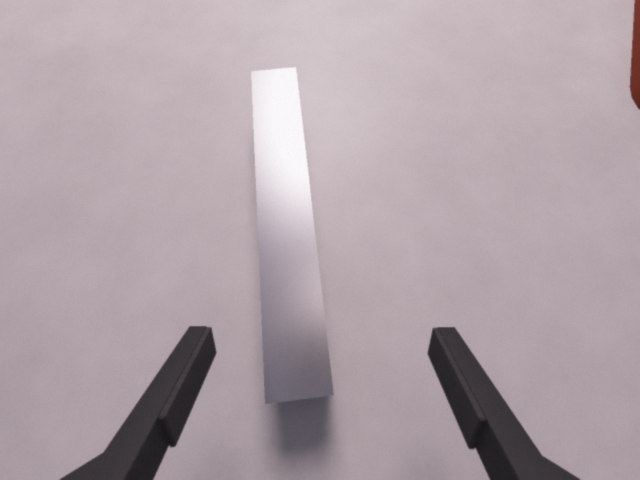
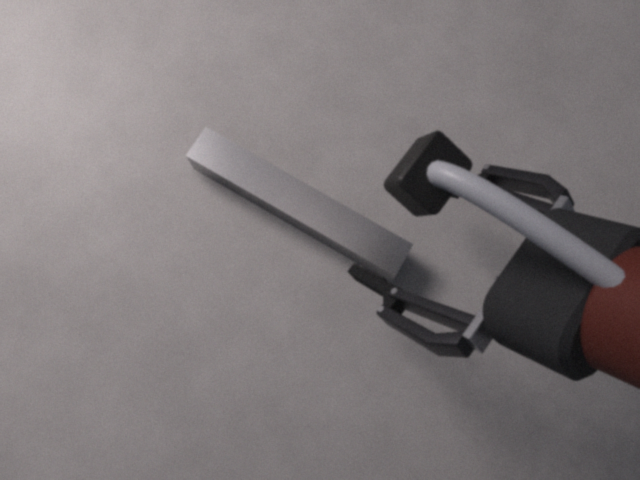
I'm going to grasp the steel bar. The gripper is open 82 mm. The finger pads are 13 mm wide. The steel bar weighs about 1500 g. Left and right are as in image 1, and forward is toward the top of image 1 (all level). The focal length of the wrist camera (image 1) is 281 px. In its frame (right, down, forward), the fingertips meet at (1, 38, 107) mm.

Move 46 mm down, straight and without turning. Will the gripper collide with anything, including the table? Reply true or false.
false
